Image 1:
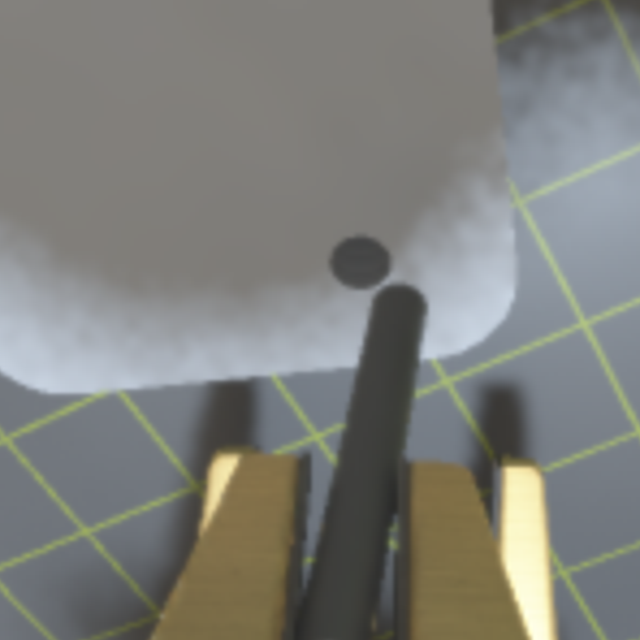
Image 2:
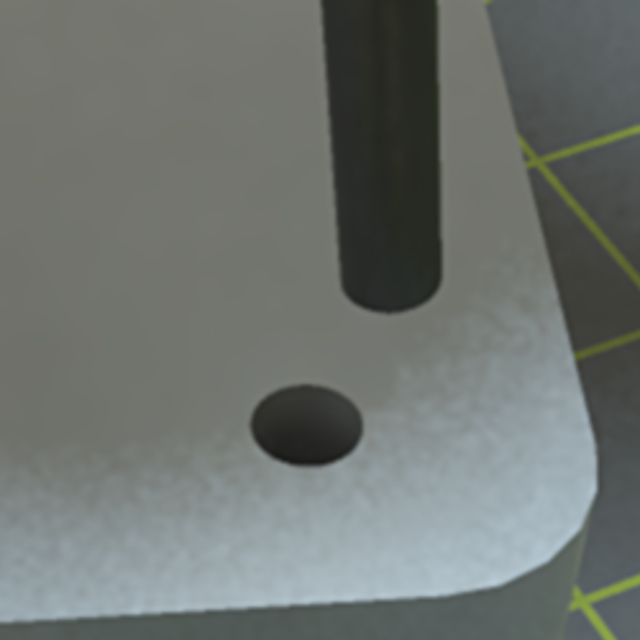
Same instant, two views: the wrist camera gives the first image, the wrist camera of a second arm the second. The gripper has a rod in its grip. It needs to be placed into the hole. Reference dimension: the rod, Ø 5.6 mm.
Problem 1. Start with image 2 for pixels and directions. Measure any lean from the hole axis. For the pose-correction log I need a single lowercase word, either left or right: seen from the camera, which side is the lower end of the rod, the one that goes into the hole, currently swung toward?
right
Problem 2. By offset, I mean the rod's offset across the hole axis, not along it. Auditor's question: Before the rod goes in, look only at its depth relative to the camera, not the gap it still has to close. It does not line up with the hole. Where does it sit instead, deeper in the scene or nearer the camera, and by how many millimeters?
Deeper in the scene, 1 mm
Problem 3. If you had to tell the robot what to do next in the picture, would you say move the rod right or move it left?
I'd say move it left.
